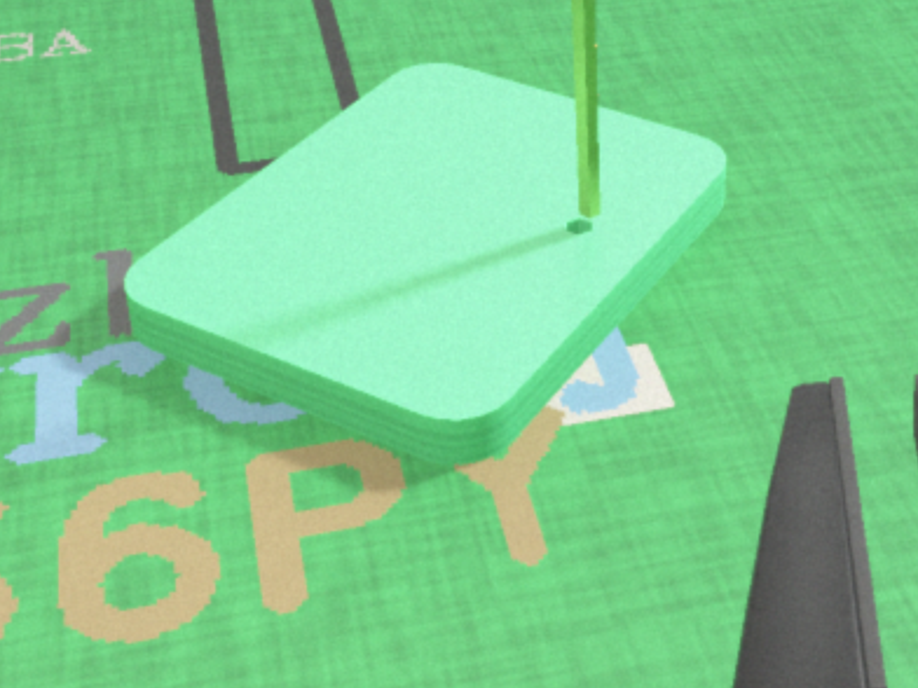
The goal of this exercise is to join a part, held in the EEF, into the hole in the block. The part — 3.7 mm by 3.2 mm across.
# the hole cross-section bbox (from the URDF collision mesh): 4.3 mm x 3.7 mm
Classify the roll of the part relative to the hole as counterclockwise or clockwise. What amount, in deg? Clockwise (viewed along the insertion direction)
Hard to tell from this view: somewhere between 21° clockwise and 19° counterclockwise. I'd look again from closer, or from another side.

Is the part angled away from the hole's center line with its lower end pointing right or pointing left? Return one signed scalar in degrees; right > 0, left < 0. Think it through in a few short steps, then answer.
Lower end at (589, 211)
30 mm back along its center line: (585, 50)
If it were straight, that would be at (591, 32)
The difference has a component of 5.9 px left
At about 7.25 px/mm, that's 5.9 / 7.25 = 0.8 mm
Its upper end leans asin(0.8 / 30) = 2° that way, so its lower end points right
So: 2

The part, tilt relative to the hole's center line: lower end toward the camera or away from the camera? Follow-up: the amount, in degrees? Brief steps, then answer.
Lower end at (589, 211)
30 mm back along its center line: (585, 50)
If it were straight, that would be at (591, 32)
The difference has a component of 15.5 px toward the camera
At about 3.42 px/mm, that's 15.5 / 3.42 = 4.5 mm
Its upper end leans asin(4.5 / 30) = 9° that way, so its lower end points away from the camera
So: 9° away

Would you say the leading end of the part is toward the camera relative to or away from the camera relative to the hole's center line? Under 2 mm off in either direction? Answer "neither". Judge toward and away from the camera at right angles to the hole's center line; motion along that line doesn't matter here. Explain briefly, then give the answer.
Lower end at (589, 211), hole at (578, 225)
Gap along the axis ≈ 2.7 mm
Pushed straight in, it lands at (589, 226)
Its miss has a component of 0.4 px toward the camera
Scale that way ≈ 3.78 px/mm
Offset = 0.4 / 3.78 = 0.1 mm
So: neither
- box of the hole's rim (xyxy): [566, 218, 591, 233]
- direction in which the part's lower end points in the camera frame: [0.00, 0.76, 0.65]
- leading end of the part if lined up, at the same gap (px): (578, 211)
